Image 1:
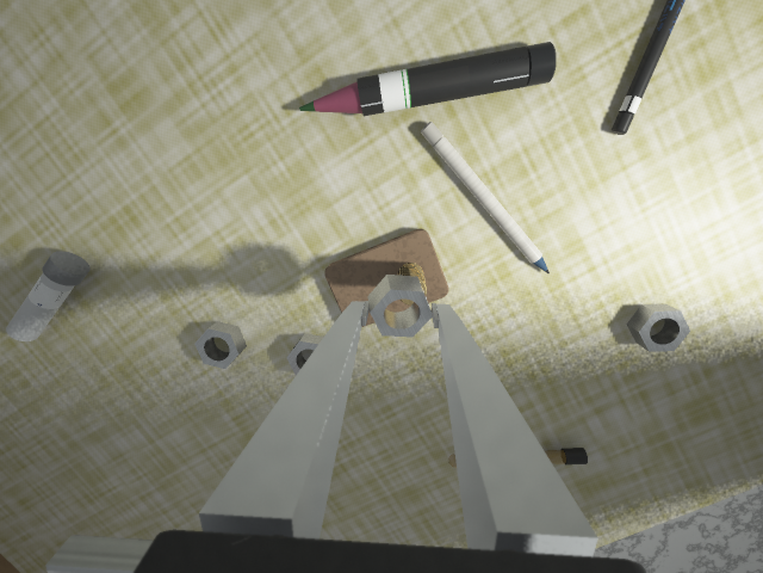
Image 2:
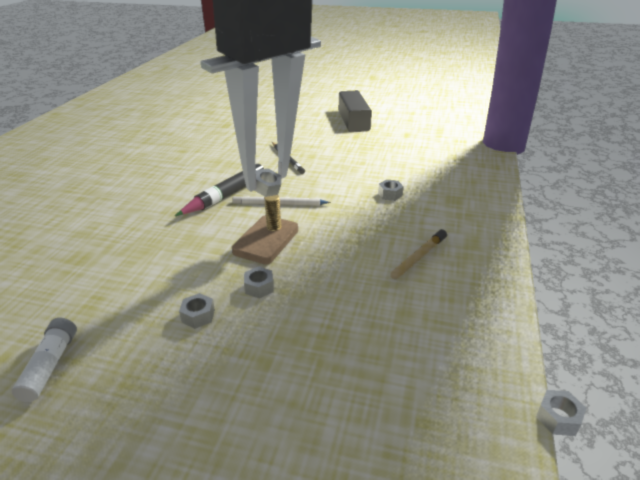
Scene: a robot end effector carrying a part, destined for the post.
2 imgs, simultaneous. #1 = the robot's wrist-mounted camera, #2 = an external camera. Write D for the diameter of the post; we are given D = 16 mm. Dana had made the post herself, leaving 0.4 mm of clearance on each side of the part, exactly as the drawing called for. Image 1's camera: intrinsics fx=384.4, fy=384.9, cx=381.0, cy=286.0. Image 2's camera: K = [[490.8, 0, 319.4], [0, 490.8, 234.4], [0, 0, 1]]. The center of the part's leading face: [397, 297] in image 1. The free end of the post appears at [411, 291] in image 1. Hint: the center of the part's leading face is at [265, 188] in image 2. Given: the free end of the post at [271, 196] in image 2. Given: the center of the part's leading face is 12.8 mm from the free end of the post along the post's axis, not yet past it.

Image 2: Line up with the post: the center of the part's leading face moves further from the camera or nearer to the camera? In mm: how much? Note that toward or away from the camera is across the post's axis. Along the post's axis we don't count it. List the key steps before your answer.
Image 2: leading end at [265, 188], post at [271, 196]
Image 1: leading end at [397, 297], post at [411, 291]
Let g be the gap along the axis, d the offset away from image 2's camera, and s the offset to the right in image 2
s ≈ -5.7 mm
In image 2 it looks 9.0 mm out along the axis: 0.87 g + 0.5 d = 9.0
In image 1 it looks 2.7 mm out along the axis: 0.27 g - 0.72 d + 0.63 s = 2.7
Solving: g = 12.6 mm, d = -4.0 mm
Answer: further, 4.0 mm
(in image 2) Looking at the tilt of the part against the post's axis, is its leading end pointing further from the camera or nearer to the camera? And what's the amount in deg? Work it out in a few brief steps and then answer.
Leading end at [265, 188]
10 mm back along its center line: [267, 179]
If it were straight, that would be at [264, 179]
The difference has a component of 0.7 px nearer to the camera
At about 0.49 px/mm, that's 0.7 / 0.49 = 1.4 mm
Its tail end leans asin(1.4 / 10) = 8° that way, so its leading end points further from the camera
Answer: further, 8°
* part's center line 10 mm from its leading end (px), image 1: [400, 309]
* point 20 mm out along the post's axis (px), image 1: [412, 303]
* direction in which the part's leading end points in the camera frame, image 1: [-0.10, -0.53, 0.84]
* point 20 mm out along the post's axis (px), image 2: [270, 179]
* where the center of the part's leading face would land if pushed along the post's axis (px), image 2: [266, 199]
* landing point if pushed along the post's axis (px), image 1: [398, 290]
